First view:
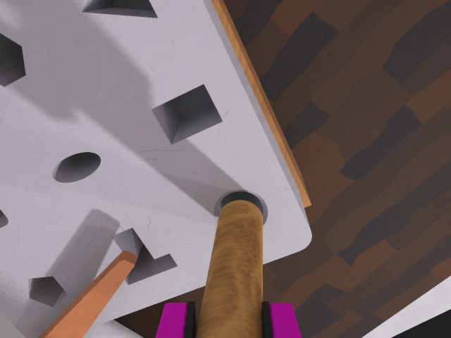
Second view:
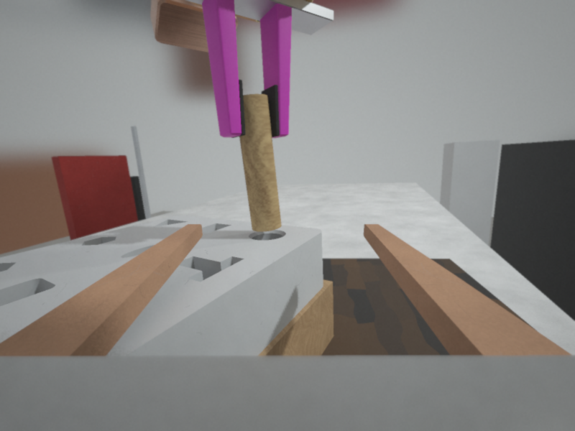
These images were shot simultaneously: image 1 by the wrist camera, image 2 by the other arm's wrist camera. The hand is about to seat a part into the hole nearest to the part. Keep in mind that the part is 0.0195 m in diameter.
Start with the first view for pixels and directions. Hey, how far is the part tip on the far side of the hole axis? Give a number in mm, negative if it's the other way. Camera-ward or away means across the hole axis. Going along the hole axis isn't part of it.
-0.1
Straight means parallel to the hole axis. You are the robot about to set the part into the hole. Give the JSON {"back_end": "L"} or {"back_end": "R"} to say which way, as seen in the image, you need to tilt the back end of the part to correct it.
{"back_end": "R"}
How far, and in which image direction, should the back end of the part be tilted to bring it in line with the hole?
3.3° to the right
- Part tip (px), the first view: (240, 219)
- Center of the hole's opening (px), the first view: (240, 213)
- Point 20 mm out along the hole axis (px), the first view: (240, 239)
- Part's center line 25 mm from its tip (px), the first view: (237, 254)
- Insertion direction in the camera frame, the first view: [0.02, -0.42, 0.91]
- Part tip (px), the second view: (266, 227)
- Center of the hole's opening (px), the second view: (267, 234)
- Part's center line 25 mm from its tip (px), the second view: (262, 189)
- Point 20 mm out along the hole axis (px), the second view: (265, 204)
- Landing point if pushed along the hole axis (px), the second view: (267, 234)
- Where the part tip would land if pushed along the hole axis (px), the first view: (240, 213)
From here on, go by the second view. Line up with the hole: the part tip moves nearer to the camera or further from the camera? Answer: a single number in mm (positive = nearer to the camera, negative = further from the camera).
0.1
